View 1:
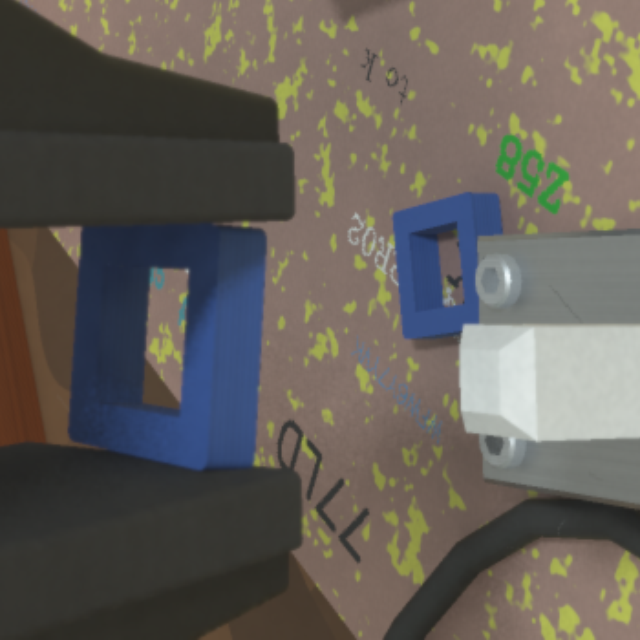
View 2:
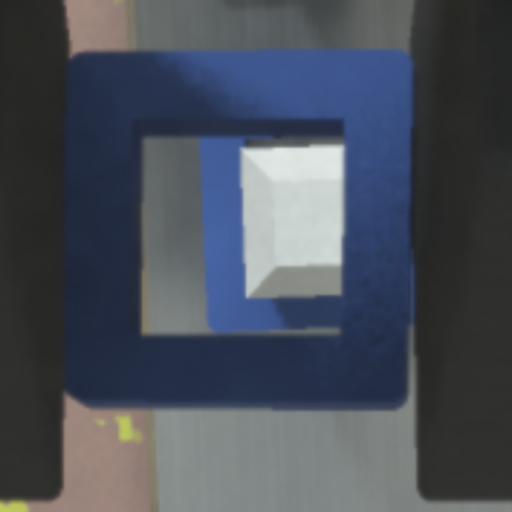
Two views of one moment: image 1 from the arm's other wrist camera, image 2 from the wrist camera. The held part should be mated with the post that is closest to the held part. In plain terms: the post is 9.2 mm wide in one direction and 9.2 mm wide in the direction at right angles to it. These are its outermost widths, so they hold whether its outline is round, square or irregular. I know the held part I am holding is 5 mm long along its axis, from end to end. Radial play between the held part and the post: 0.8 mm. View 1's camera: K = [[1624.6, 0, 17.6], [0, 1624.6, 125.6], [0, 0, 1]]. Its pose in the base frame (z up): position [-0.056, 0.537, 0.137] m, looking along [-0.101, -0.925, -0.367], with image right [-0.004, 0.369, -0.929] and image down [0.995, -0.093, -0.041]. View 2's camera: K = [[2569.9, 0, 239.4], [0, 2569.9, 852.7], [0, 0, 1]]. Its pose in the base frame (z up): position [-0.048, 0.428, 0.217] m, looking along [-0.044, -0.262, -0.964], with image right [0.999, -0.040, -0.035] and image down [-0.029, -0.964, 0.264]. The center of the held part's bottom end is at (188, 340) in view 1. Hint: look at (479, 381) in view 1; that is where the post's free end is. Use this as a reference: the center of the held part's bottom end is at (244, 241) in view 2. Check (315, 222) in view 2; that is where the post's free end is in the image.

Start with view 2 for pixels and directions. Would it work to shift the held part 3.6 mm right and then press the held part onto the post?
Not yet. Swing the held part's tail end 3 degrees right and 11 degrees down in the image, pivoting on its leading end. Turn it 2 degrees counterclockwise, as seen from its tail end. Then make that move, and guide it straight on.
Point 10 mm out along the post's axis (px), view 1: (377, 383)
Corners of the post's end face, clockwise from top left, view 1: (459, 348), (498, 350), (500, 415), (460, 410)
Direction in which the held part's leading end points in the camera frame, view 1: [0.84, 0.11, 0.53]
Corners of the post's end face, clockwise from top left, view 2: (272, 181), (356, 177), (358, 263), (275, 266)
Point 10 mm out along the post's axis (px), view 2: (314, 227)
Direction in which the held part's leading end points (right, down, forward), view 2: [0.09, -0.08, 0.99]
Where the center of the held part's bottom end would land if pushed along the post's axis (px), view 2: (258, 226)
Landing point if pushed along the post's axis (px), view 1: (477, 337)
